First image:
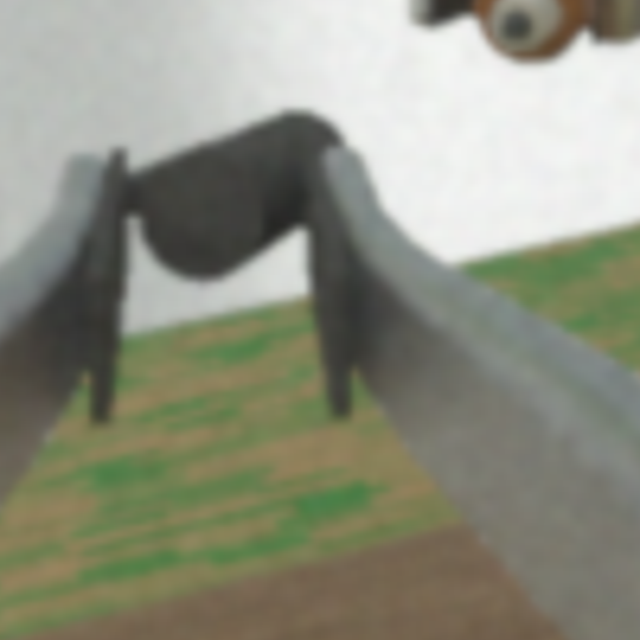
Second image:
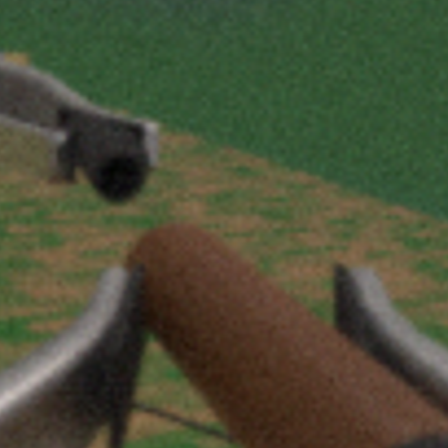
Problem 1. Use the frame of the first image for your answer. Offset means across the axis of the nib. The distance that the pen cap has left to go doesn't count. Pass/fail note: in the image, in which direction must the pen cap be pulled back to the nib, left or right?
Right

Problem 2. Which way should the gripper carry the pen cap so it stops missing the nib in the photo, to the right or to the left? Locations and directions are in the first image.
It should carry it to the right.

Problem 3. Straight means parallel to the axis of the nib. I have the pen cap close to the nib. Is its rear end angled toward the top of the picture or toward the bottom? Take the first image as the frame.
Top

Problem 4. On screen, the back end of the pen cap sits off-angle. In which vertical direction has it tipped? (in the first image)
Up

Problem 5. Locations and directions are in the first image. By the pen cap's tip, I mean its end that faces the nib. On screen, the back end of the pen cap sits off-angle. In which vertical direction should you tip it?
Down
